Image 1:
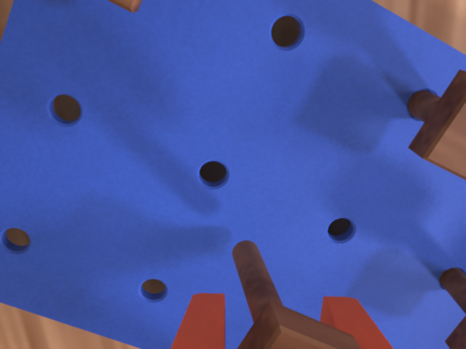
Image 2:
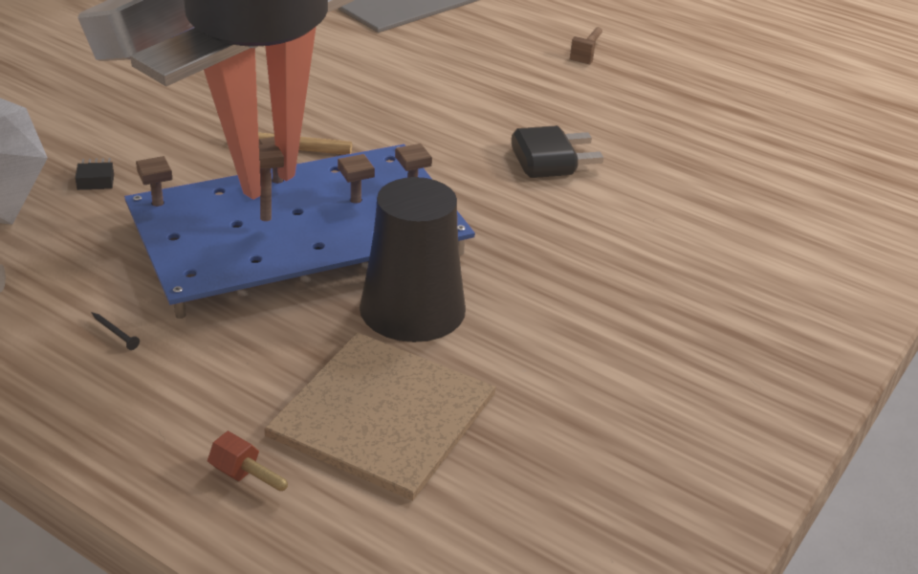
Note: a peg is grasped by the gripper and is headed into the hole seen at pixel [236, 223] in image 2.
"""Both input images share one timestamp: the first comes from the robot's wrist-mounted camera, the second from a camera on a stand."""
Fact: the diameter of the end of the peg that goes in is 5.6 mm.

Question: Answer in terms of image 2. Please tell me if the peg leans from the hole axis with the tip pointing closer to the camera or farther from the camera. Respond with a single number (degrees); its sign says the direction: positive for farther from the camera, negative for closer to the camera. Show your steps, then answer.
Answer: If it were straight, the peg would be seen about 56° from end-on
It's seen about 61° from end-on
Its tail end leans 61 - 56 = 5° farther from the camera, so its tip points closer to the camera
Final answer: -5
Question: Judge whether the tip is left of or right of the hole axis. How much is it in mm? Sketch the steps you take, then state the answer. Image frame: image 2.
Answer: Tip at (265, 218), hole at (236, 223)
Gap along the axis ≈ 6.9 mm
Pushed straight in, it lands at (266, 230)
Its miss has a component of 29.5 px right
Scale that way ≈ 2.02 px/mm
Offset = 29.5 / 2.02 = 14.6 mm
Final answer: 14.6 mm right
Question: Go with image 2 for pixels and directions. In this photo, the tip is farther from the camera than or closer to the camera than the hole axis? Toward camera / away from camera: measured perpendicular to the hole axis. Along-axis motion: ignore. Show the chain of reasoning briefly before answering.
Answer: Image 2: tip at (265, 218), hole at (236, 223)
Image 1: tip at (245, 252), hole at (213, 174)
Let g be the gap along the axis, d the offset away from image 2's camera, and s the offset to the right in image 2
s ≈ 14.6 mm
In image 2 it looks 1.7 mm out along the axis: 0.83 g + 0.56 d - 0.01 s = 1.7
In image 1 it looks 16.6 mm out along the axis: 0.38 g - 0.66 d + 0.65 s = 16.6
Solving: g = 6.8 mm, d = -6.8 mm
Final answer: Closer
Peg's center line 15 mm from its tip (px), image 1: (260, 293)
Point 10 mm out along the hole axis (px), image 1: (214, 194)
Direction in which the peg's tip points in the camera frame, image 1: [-0.16, -0.33, 0.93]
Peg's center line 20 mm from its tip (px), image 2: (265, 182)
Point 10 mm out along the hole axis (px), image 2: (235, 207)
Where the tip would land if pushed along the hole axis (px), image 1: (242, 235)
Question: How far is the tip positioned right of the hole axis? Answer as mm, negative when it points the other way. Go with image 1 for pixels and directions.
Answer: +4.6
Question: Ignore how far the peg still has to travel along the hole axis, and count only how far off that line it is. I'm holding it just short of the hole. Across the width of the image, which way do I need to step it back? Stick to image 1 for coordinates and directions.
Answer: To the left.
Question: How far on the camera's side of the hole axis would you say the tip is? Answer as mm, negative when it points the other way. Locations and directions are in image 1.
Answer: -15.4
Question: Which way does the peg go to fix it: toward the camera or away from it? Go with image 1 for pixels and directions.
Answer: Toward the camera, 15.4 mm.
